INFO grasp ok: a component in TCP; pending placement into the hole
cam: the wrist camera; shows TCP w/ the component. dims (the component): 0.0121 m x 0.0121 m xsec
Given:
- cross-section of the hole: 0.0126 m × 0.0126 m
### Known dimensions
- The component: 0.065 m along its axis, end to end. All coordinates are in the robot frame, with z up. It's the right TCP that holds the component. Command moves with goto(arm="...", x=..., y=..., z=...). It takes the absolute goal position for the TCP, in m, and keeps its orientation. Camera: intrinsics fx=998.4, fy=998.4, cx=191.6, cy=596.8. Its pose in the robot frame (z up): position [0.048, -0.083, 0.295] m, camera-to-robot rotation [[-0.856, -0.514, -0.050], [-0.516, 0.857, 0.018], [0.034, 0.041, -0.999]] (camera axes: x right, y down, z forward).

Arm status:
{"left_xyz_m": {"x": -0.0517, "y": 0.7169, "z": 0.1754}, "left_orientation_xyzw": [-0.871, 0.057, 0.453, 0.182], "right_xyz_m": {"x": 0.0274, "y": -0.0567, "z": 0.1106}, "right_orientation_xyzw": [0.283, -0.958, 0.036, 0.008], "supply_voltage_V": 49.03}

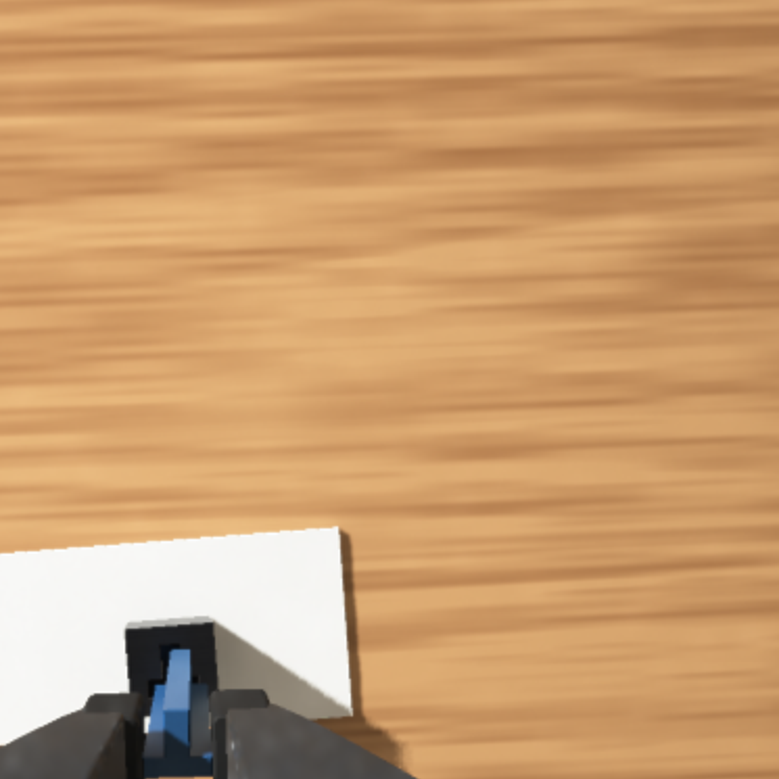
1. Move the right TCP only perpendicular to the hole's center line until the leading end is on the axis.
goto(arm="right", x=0.0292, y=-0.0558, z=0.1106)
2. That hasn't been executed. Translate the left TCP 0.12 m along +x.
goto(arm="left", x=0.0683, y=0.7169, z=0.1754)
